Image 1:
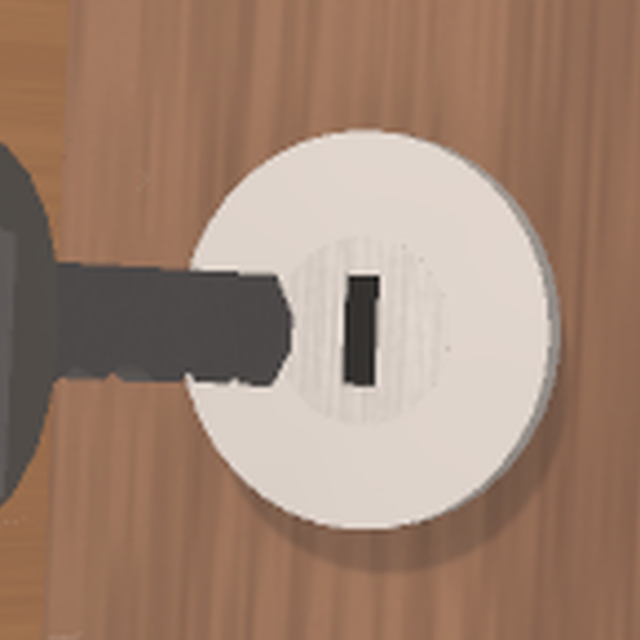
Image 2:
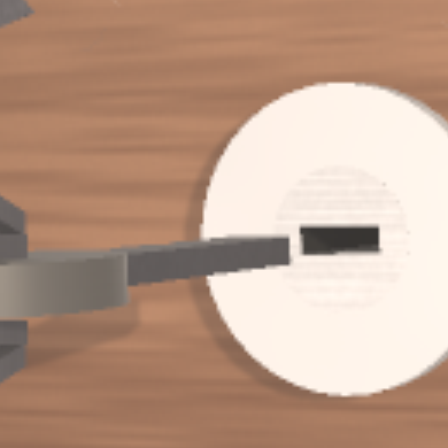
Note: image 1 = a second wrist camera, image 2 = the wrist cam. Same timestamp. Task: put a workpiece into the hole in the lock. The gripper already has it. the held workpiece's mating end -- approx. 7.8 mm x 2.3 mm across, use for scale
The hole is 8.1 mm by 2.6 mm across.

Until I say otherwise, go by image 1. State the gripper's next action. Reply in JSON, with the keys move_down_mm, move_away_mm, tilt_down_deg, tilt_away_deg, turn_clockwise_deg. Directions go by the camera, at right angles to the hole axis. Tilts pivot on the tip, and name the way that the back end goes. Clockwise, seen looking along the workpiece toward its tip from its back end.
{"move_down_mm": -0.1, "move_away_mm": 0.0, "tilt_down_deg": 0, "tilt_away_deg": 0, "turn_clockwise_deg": 0}

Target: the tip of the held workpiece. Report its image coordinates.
(276, 332)

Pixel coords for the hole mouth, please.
(360, 330)

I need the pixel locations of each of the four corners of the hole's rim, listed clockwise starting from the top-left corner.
(346, 274), (379, 275), (374, 386), (341, 384)

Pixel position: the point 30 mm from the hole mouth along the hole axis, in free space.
(180, 331)

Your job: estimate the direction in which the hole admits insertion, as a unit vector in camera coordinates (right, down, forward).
[0.31, -0.01, 0.95]

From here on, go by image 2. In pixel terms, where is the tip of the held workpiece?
(264, 249)

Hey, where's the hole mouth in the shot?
(340, 239)

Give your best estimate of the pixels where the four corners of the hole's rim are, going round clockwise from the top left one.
(300, 226), (379, 225), (380, 253), (301, 254)

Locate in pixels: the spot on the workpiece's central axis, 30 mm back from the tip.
(78, 270)

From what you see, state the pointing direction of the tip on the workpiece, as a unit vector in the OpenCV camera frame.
[0.38, -0.07, 0.92]

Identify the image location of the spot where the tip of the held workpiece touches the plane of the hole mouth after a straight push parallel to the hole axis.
(339, 240)

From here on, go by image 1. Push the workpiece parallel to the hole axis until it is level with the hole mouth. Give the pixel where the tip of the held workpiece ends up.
(361, 331)
